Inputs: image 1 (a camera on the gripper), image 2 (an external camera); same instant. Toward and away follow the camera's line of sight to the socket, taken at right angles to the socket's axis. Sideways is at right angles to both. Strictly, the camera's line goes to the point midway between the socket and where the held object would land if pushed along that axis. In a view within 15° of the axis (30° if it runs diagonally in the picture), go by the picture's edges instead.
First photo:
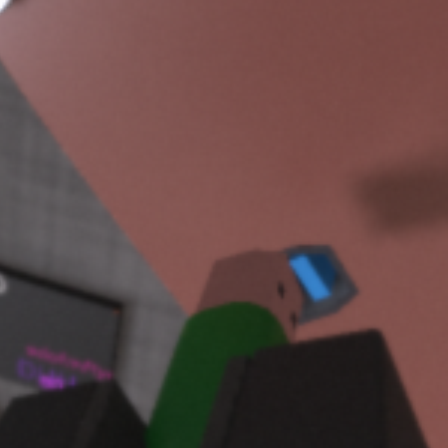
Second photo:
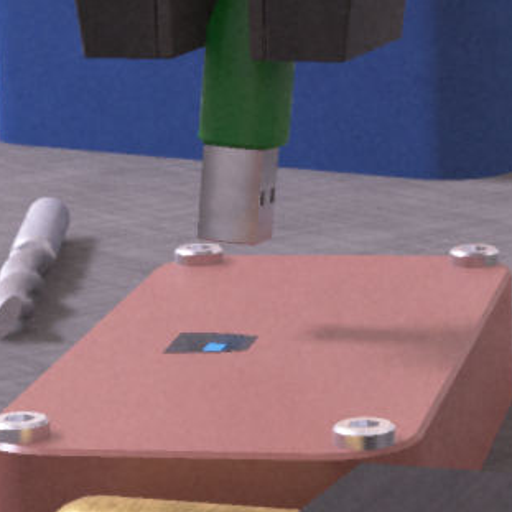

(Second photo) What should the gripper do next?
Tilt the held connector's back end 6 degrees left, pivoting on its tip. Turn it 10 degrees counterclockwise, as seen from its back end. Shift the held connector 3.4 mm left and 8.1 mm to the near side. Then push it straight in.
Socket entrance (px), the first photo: (308, 282)
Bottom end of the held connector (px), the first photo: (261, 282)
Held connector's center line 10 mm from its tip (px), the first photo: (245, 339)
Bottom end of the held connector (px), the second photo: (236, 238)
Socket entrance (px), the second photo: (212, 343)
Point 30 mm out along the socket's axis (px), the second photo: (203, 99)
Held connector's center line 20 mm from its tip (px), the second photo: (248, 78)
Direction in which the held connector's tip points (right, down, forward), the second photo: [-0.07, 0.98, 0.16]
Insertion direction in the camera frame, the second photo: [0.04, 0.98, 0.19]
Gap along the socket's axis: 11.2 mm
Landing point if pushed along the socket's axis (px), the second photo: (239, 327)
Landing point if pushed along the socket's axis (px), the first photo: (283, 221)
